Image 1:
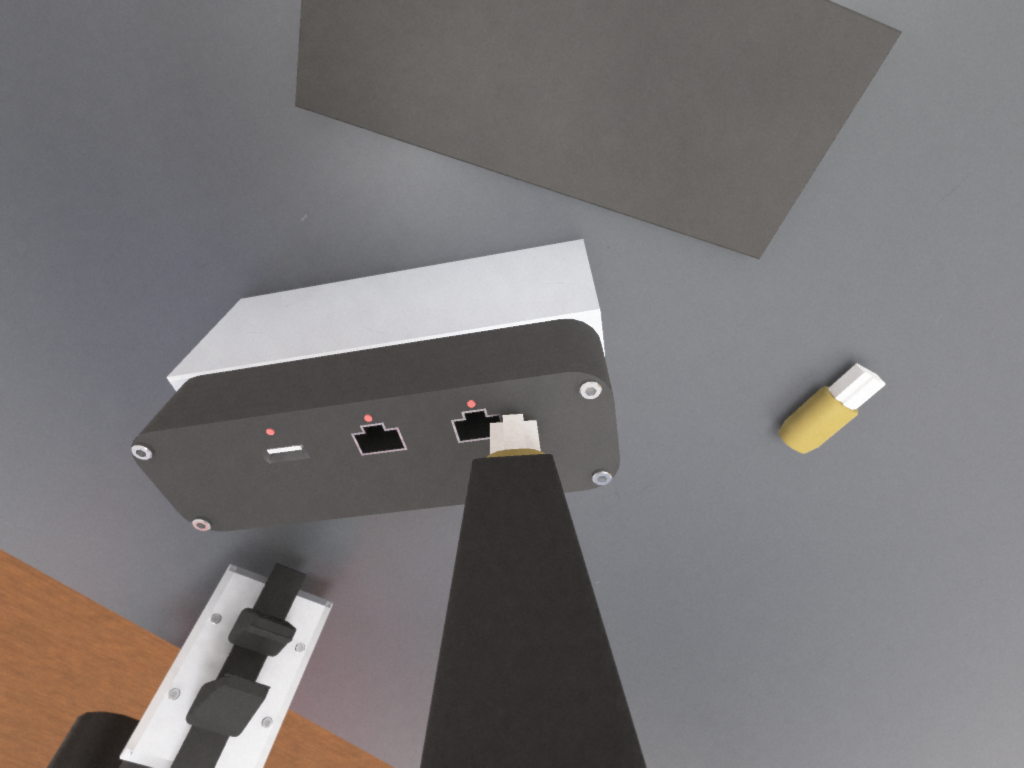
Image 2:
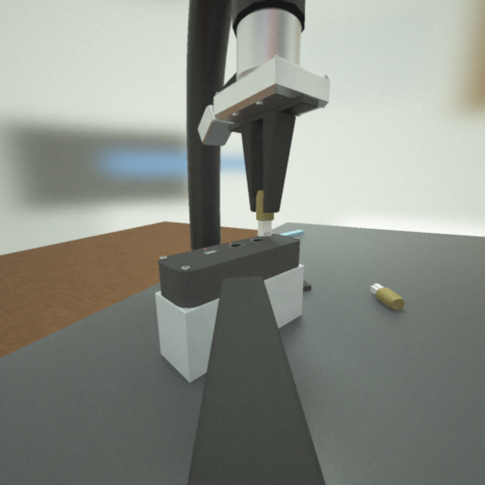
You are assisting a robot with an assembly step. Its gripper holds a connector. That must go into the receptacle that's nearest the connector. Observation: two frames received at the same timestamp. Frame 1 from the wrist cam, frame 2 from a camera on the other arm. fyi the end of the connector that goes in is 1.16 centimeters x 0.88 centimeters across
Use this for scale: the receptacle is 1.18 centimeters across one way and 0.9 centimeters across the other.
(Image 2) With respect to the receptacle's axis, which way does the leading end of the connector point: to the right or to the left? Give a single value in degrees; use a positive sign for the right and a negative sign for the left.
-1
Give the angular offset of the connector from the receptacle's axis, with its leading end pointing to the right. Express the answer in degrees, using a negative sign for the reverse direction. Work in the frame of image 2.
-1
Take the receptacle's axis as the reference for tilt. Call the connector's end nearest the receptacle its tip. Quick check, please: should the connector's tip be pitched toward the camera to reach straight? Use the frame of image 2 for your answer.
No
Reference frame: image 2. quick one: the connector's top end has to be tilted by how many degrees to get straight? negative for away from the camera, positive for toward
+5°
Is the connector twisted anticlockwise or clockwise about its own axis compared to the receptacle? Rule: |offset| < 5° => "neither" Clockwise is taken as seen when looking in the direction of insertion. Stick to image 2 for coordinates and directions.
Clockwise
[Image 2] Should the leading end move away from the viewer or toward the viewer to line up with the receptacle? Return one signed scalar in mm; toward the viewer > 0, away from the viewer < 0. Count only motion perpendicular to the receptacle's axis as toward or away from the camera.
6.8
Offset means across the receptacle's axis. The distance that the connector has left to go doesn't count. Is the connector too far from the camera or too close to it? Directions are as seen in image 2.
Too far from the camera, by 6.8 mm.
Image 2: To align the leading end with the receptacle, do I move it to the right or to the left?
Left
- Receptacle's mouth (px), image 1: [479, 428]
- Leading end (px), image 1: [513, 431]
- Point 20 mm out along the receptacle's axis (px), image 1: [472, 486]
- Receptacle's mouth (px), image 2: [258, 240]
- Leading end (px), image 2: [264, 235]
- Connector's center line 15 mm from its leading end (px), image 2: [265, 220]
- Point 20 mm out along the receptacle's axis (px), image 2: [258, 219]
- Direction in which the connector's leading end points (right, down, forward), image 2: [-0.01, 0.99, 0.16]
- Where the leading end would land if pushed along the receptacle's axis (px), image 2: [264, 238]
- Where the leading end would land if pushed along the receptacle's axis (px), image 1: [513, 423]
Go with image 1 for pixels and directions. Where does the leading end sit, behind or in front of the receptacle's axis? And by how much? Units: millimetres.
2.3 mm in front
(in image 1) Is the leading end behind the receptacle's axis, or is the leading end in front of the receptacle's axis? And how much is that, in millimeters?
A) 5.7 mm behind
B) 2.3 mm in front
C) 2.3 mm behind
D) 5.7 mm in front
B
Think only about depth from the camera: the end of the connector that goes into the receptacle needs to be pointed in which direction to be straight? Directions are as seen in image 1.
Toward the camera
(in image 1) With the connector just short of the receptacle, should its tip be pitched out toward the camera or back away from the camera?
Out toward the camera
